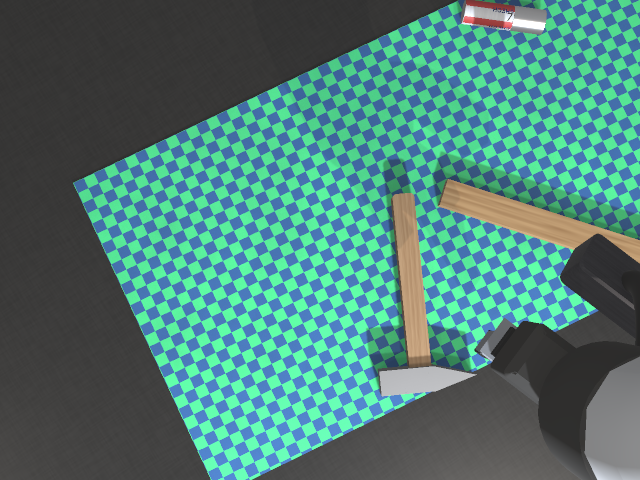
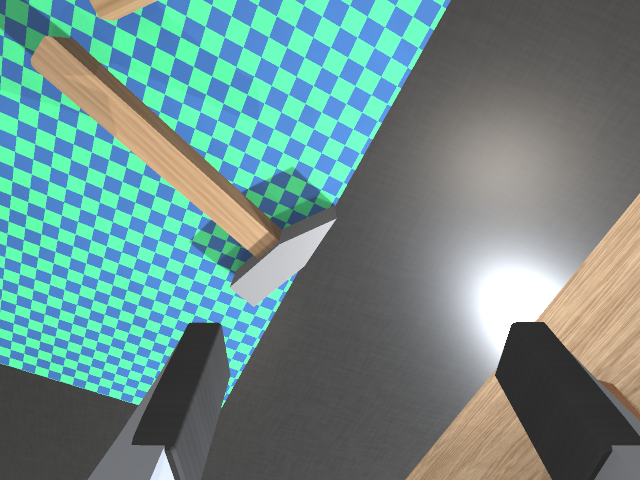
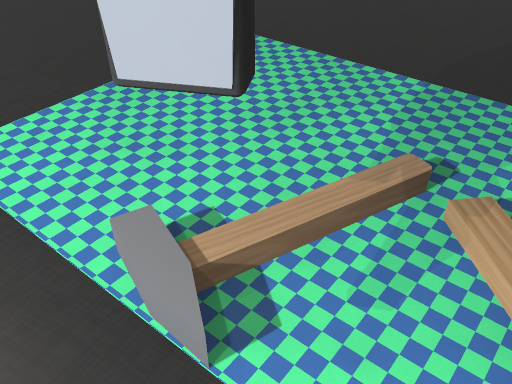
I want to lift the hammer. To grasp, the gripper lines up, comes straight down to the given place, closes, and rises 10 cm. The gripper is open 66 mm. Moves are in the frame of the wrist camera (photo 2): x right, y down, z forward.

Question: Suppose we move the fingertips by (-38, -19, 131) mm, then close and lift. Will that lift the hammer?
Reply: Yes.
